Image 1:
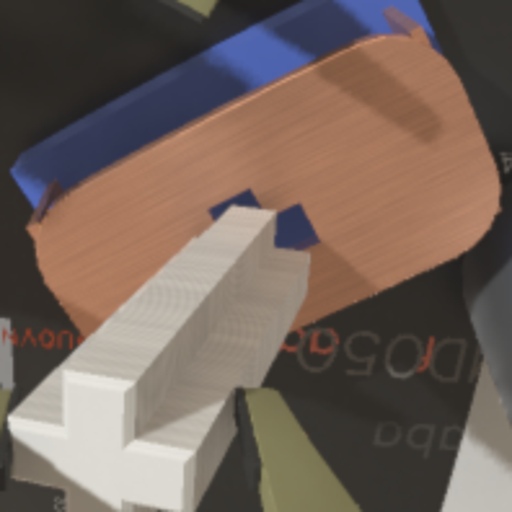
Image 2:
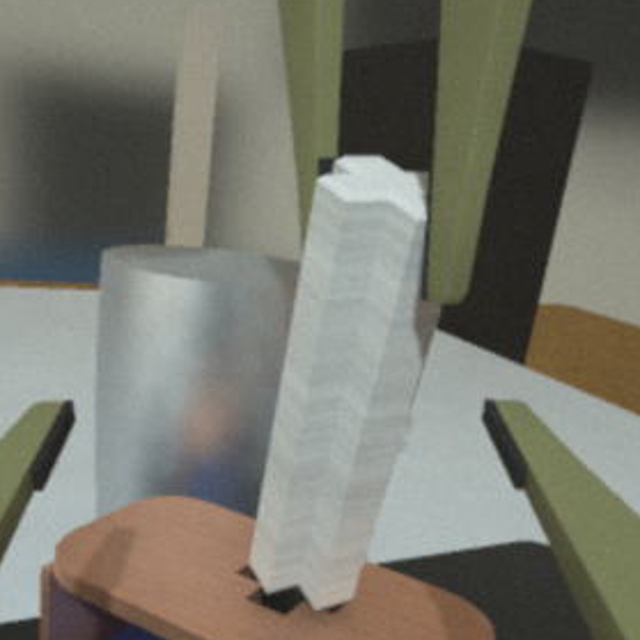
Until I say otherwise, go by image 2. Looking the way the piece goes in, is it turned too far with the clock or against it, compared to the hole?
With it

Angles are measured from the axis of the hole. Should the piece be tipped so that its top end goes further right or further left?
left

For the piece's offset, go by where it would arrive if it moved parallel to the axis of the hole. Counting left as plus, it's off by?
-2.2 mm

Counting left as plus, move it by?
2.2 mm

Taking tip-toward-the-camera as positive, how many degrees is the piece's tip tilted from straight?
-17 degrees

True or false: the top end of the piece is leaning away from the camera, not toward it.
False

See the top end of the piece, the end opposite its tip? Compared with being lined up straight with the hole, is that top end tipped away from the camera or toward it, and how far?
Toward the camera, 17 degrees.
